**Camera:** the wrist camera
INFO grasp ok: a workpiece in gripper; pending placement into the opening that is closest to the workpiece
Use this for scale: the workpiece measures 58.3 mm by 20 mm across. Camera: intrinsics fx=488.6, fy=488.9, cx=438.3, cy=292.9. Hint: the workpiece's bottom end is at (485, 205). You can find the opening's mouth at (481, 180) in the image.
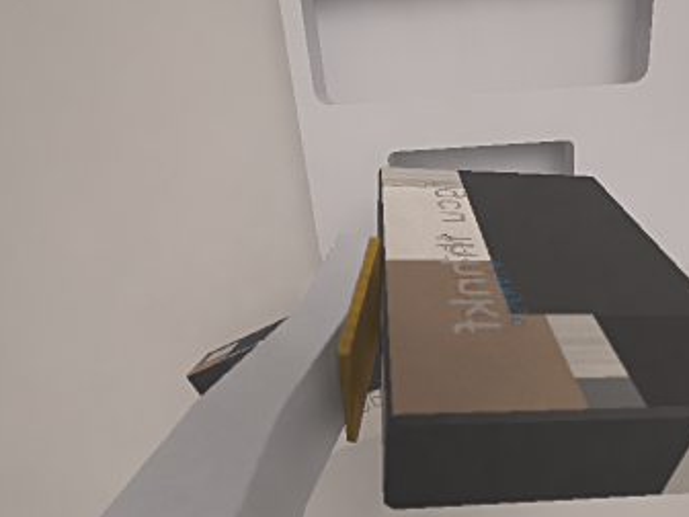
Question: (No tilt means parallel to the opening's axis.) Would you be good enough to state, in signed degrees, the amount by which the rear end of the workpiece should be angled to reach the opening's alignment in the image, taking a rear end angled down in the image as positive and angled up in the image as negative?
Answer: -14°

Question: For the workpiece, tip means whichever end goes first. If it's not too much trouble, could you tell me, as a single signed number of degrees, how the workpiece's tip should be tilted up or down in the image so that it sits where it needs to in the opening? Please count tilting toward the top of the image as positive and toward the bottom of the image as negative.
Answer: -14°

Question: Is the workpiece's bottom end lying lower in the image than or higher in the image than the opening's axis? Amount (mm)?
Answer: 2 mm lower

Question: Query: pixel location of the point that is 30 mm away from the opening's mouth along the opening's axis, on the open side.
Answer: (485, 197)

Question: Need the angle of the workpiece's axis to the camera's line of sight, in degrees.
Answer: 28

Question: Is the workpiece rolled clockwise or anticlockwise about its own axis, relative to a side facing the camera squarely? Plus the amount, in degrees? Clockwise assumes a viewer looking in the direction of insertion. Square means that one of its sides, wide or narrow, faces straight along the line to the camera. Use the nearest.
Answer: 29° clockwise

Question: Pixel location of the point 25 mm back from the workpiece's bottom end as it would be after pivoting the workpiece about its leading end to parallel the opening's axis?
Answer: (490, 227)

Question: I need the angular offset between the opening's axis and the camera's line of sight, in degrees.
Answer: 9

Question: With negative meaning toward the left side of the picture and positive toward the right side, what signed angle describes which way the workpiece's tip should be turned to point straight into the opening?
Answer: +9°

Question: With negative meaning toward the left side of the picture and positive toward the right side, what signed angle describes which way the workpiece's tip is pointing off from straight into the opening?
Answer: -9°

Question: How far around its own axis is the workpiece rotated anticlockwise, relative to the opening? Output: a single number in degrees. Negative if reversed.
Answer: -8

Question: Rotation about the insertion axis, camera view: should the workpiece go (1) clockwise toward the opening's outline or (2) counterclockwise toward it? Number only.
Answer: 2

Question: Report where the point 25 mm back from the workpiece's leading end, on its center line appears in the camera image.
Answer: (505, 252)

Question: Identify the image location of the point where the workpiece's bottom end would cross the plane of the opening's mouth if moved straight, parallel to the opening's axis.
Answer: (480, 187)

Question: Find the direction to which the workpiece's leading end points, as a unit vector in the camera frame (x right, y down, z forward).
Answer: [-0.11, -0.58, 0.81]

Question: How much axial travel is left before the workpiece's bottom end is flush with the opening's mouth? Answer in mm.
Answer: Unclear from nearly end-on: about 16 to 33 mm. A look from the side would settle it.
